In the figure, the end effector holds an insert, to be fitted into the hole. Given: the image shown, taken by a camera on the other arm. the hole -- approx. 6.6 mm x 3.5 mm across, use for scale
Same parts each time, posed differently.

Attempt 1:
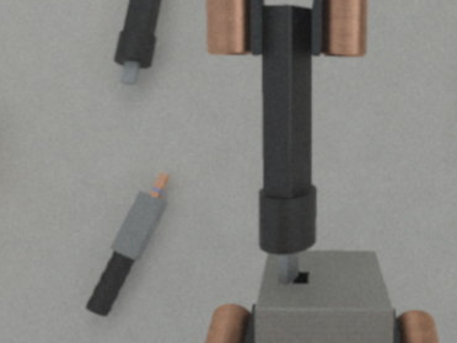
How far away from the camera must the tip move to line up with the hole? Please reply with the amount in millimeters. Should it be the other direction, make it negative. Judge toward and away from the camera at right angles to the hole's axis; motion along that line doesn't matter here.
3

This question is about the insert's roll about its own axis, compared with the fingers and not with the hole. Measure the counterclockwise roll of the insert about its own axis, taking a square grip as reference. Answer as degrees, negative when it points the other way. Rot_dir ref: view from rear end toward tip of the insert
-25.6
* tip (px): [288, 279]
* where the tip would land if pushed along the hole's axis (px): [288, 282]

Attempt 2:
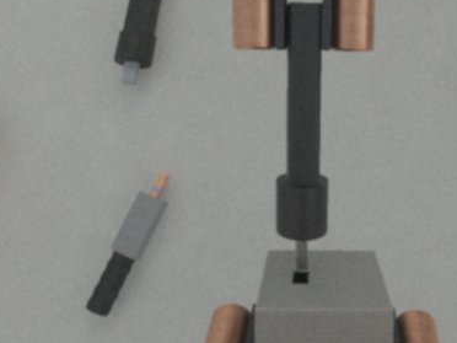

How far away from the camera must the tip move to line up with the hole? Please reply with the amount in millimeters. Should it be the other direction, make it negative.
-3

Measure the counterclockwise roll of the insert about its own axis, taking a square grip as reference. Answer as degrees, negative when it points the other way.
5.8
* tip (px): [301, 265]
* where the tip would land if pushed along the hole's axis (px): [301, 272]

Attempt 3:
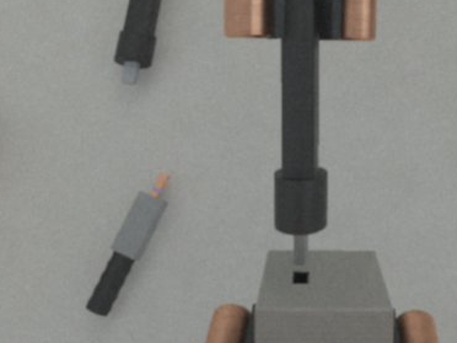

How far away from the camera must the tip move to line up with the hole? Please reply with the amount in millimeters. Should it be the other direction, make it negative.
0

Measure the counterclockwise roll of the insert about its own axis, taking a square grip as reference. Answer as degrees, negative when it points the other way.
-23.5
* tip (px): [301, 260]
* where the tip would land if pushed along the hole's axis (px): [300, 277]

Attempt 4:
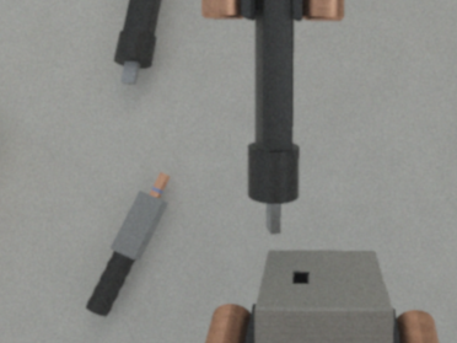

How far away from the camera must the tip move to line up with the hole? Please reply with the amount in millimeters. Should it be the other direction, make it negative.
-8
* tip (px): [273, 230]
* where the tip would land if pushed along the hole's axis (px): [273, 264]

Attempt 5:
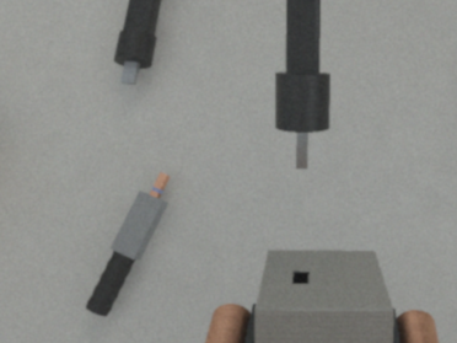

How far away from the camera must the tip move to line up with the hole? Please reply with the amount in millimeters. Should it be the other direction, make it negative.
0
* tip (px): [302, 166]
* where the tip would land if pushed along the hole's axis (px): [300, 277]

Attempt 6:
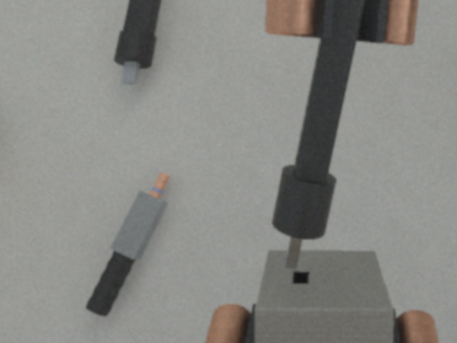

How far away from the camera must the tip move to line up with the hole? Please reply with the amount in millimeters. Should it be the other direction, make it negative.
4

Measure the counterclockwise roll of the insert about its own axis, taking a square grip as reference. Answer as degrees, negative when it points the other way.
-22.7
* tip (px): [290, 263]
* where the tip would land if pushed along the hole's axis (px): [290, 285]

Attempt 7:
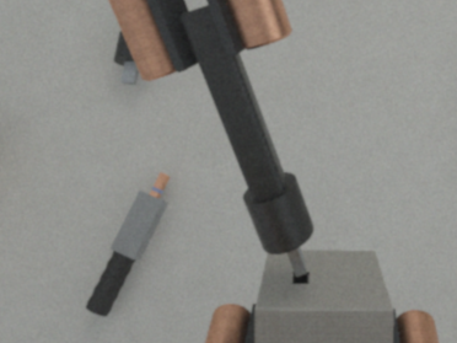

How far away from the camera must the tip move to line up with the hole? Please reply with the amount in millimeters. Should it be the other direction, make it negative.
3

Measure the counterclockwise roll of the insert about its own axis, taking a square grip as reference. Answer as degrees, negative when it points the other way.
17.4
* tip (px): [301, 269]
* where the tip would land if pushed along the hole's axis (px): [300, 283]

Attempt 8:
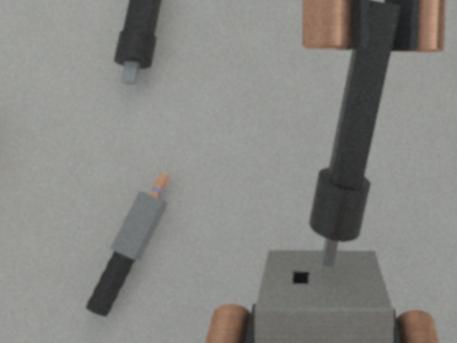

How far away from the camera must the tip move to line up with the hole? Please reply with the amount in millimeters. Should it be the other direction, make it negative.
-2

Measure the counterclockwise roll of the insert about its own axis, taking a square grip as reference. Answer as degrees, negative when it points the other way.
-25.1
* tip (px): [327, 261]
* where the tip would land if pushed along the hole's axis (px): [327, 273]
